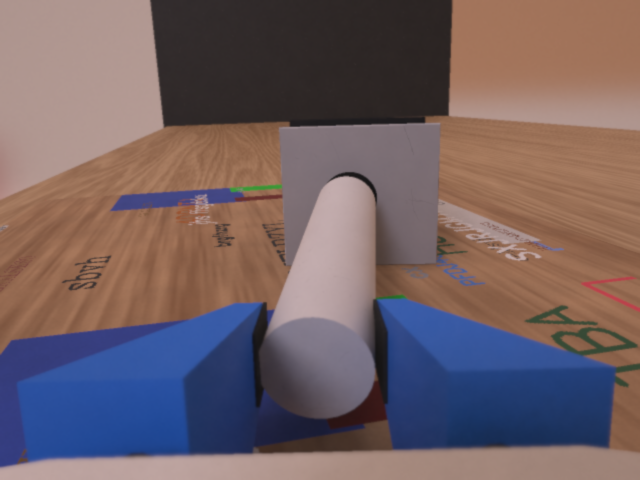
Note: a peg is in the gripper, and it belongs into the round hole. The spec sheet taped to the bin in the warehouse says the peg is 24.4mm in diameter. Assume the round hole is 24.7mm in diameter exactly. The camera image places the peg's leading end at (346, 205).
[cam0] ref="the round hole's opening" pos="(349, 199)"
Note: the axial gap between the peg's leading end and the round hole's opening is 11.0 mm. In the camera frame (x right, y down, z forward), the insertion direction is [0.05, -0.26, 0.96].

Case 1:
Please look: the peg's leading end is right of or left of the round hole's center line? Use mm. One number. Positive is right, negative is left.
-1
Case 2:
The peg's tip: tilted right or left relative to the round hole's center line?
Right
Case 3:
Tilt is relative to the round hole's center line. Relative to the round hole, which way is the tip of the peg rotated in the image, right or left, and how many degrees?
Right, 2.9 degrees
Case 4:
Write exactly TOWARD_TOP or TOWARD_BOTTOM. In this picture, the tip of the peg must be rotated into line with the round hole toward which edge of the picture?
TOWARD_BOTTOM
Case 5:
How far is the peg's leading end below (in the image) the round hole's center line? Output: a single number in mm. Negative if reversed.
0
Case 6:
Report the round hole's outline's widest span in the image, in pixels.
56 px
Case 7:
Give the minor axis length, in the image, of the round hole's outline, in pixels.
55 px
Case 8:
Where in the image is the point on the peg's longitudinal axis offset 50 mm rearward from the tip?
(338, 247)
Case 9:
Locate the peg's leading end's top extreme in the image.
(346, 176)
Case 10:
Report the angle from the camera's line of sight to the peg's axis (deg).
16.6 degrees
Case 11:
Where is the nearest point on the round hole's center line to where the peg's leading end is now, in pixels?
(349, 204)
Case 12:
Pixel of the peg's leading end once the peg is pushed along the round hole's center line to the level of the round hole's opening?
(346, 200)
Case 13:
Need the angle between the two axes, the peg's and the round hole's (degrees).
5.7 degrees
